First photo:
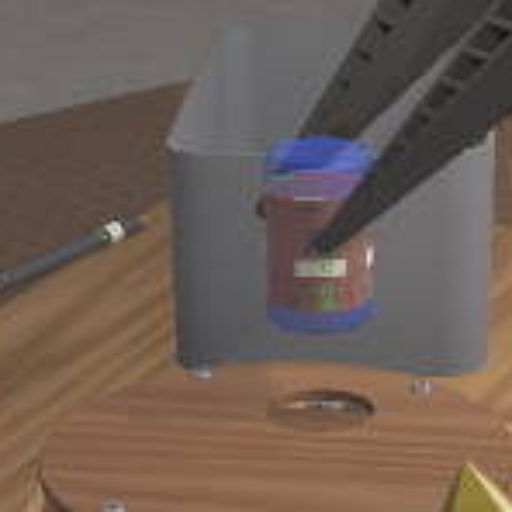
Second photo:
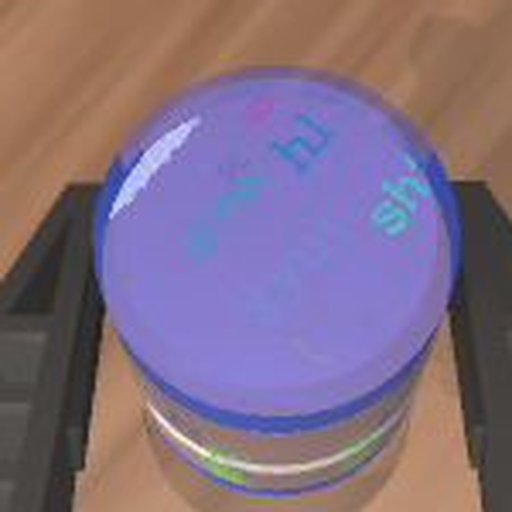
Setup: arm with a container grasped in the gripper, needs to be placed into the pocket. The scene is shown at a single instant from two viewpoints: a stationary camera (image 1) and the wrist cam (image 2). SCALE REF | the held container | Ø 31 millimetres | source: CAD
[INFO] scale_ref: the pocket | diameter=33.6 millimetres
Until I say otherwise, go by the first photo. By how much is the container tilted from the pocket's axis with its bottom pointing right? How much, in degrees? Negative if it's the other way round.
0
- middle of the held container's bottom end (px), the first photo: (319, 318)
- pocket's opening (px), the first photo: (319, 410)
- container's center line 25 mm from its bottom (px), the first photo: (318, 236)
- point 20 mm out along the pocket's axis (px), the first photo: (318, 347)
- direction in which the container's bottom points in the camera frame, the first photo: [0.03, 0.86, 0.51]
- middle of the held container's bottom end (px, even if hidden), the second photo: (277, 357)
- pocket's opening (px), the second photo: (277, 404)
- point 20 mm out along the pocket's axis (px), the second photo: (277, 371)
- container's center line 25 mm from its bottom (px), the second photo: (276, 302)
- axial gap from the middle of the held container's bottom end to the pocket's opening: 28.9 mm
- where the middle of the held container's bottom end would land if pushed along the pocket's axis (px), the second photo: (277, 407)
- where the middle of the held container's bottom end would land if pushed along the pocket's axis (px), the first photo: (320, 410)

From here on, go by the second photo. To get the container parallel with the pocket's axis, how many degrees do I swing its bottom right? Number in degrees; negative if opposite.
0
